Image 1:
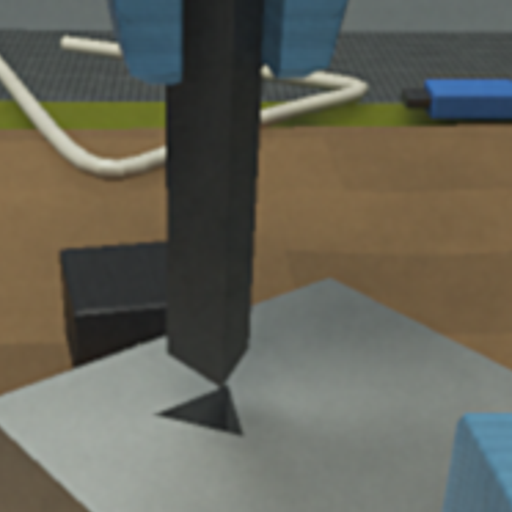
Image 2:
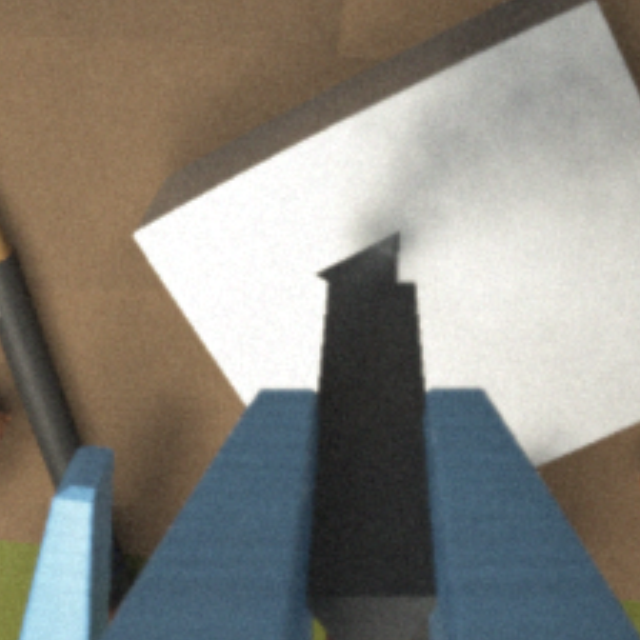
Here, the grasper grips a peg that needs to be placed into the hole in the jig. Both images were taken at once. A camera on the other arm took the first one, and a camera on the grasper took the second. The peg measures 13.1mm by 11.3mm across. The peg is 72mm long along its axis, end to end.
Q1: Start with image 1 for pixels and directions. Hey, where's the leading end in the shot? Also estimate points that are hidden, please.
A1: (212, 363)

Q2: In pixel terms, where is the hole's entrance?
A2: (208, 411)

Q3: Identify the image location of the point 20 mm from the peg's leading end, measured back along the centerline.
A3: (215, 240)

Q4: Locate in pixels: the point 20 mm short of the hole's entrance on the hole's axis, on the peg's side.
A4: (211, 297)

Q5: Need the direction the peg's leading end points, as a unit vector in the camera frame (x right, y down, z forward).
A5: [0.00, 0.80, 0.60]

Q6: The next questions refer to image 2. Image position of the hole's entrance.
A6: (369, 276)

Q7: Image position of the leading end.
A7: (371, 304)

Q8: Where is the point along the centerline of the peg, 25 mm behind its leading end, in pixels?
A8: (371, 384)

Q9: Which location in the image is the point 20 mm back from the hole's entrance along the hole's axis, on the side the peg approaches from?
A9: (368, 331)

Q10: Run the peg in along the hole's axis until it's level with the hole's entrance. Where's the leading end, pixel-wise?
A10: (371, 280)

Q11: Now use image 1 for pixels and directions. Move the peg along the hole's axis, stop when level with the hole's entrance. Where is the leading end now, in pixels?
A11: (211, 413)

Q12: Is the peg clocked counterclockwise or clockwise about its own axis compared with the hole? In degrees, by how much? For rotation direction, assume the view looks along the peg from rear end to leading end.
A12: 28° clockwise

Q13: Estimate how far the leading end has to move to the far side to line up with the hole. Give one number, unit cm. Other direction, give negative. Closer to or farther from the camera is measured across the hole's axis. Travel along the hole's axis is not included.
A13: 0.06

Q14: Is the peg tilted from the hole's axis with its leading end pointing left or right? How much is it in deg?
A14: 0°

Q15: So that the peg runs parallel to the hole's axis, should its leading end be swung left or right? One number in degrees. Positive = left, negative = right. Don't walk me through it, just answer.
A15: 0

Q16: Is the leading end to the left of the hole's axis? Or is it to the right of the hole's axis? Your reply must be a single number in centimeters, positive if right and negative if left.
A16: 0.05
